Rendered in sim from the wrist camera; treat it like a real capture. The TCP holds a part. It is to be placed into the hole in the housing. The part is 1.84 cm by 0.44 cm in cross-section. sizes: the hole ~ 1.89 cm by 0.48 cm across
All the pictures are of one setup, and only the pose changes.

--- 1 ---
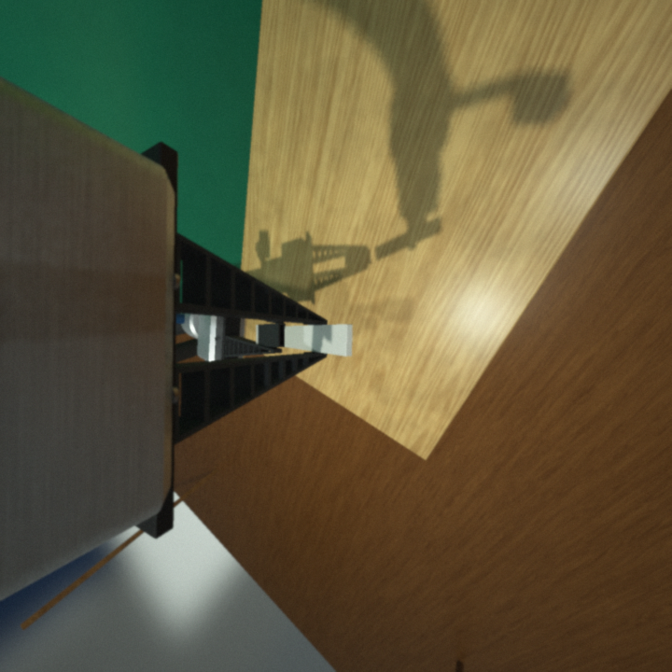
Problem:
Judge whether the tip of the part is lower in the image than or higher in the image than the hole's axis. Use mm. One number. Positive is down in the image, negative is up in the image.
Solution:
+1.4

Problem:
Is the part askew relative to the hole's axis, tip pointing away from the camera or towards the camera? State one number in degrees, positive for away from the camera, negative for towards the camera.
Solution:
+11

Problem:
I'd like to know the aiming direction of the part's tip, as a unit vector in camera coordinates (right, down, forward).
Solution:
[-0.55, -0.02, 0.84]

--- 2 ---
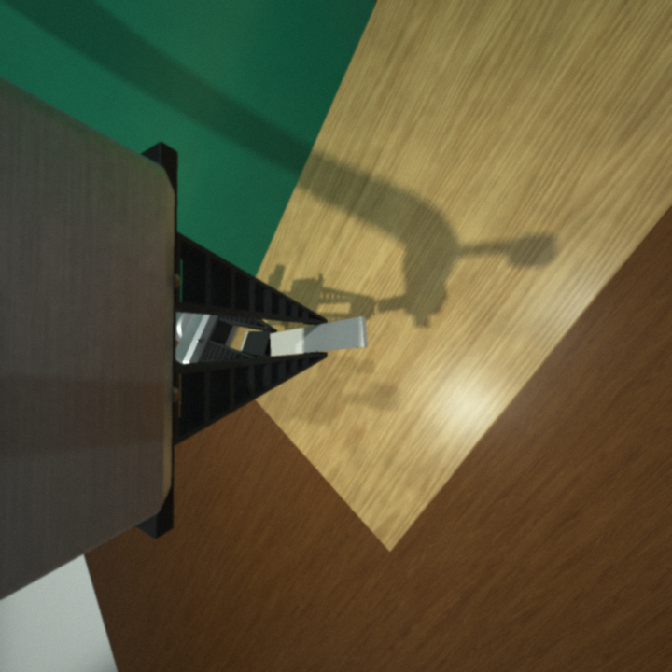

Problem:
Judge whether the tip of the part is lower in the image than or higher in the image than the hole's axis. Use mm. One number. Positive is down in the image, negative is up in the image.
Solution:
+0.1

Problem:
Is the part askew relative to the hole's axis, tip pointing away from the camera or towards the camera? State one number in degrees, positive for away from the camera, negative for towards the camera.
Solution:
-2

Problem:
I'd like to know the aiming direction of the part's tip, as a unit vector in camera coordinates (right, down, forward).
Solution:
[-0.75, 0.11, 0.65]

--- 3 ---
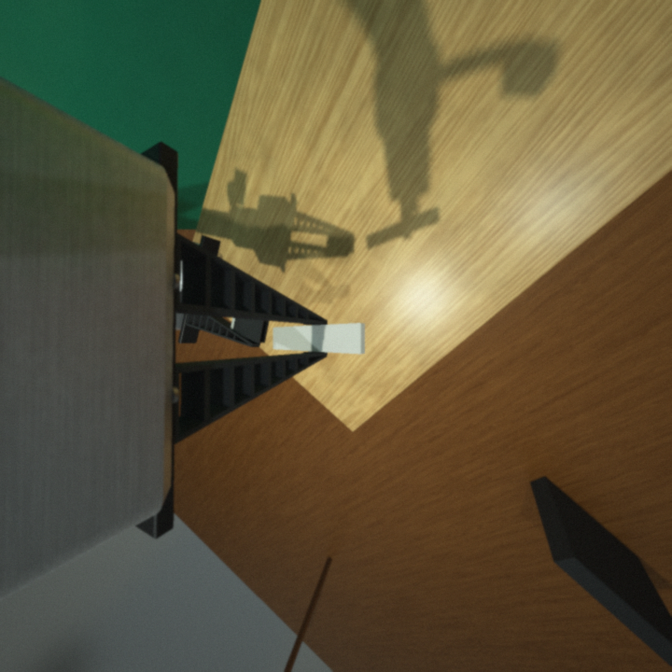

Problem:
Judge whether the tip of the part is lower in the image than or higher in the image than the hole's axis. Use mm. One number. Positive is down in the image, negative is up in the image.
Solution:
+1.6

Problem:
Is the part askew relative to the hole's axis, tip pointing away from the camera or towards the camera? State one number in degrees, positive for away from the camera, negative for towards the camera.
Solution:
+16

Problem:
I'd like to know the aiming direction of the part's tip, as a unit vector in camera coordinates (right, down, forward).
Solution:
[-0.72, 0.01, 0.69]

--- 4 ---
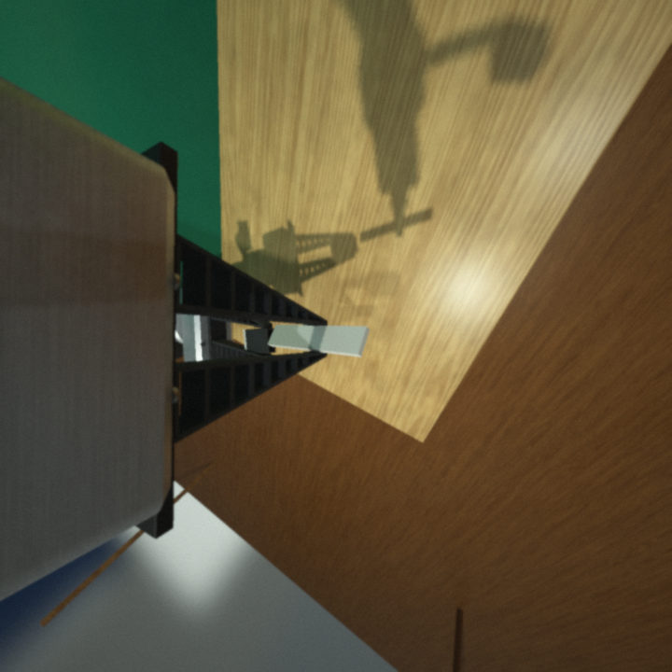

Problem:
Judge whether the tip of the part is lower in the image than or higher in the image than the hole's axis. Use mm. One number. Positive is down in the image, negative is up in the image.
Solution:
-4.5

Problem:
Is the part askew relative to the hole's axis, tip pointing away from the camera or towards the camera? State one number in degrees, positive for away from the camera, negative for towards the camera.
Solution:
-2

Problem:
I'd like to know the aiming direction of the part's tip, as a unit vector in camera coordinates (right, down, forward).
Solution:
[-0.74, -0.04, 0.67]

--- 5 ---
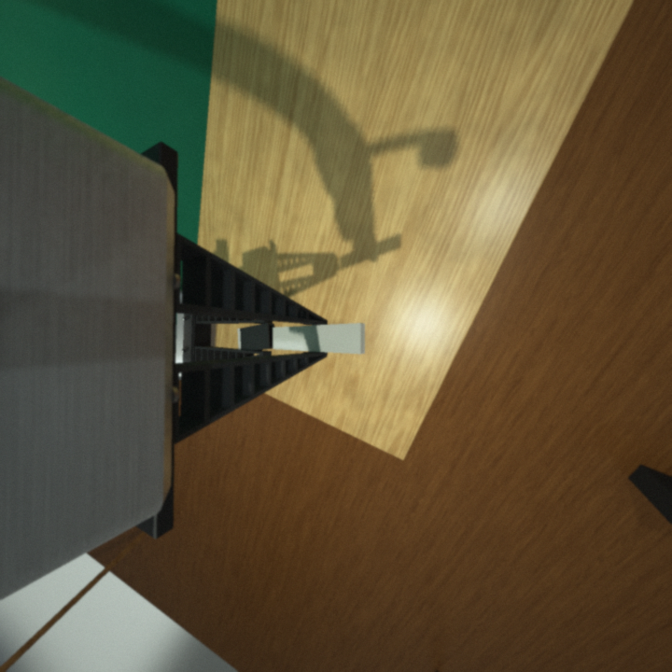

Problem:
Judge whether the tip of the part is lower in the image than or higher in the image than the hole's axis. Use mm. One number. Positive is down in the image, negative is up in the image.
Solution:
+2.6

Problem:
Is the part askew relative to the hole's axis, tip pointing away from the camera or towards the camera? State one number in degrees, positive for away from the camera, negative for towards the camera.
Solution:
+10

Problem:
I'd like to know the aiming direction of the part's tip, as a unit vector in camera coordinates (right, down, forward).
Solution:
[-0.72, 0.01, 0.69]

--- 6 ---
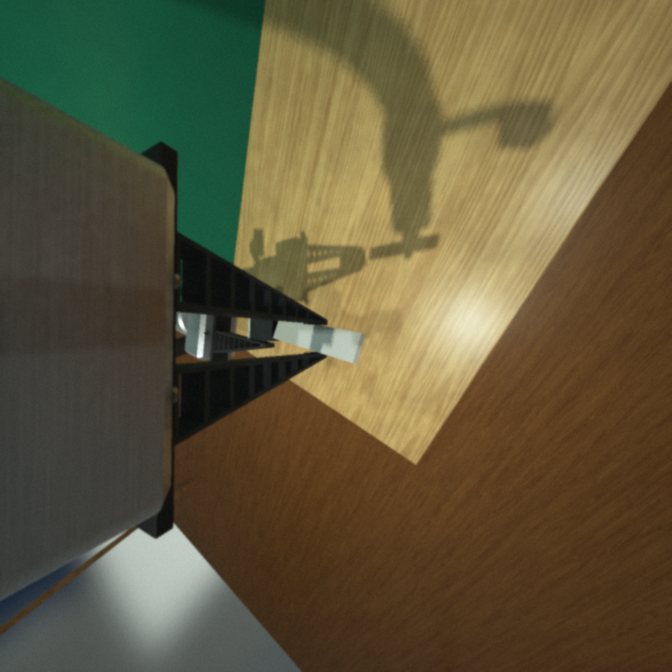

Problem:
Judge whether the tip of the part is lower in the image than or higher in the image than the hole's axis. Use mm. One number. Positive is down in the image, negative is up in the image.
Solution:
-0.1

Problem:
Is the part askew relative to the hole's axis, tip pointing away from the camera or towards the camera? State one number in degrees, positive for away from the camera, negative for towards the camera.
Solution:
+4

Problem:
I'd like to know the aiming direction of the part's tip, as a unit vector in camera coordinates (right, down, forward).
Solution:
[-0.67, -0.14, 0.72]

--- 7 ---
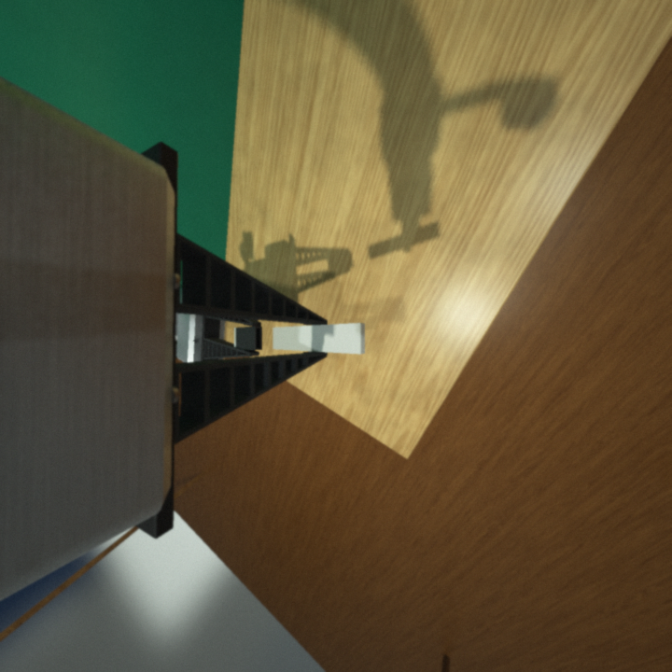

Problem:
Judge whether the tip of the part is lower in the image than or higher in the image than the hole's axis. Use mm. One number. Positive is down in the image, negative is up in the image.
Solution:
0.0

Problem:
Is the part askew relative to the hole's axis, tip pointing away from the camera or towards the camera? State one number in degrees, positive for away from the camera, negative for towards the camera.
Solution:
0

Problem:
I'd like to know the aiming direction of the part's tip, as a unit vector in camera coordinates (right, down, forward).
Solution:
[-0.72, 0.01, 0.69]

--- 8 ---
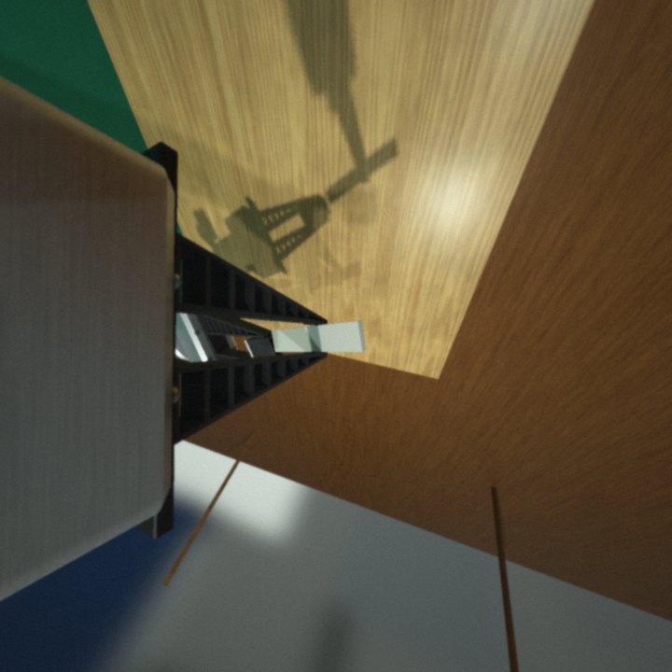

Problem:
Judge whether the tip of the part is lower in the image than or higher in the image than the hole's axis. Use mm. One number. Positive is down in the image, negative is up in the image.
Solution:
-5.7

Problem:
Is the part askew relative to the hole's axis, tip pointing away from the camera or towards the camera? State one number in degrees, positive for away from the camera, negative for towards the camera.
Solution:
0

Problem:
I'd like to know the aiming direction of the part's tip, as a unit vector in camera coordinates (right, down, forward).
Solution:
[-0.72, 0.05, 0.70]
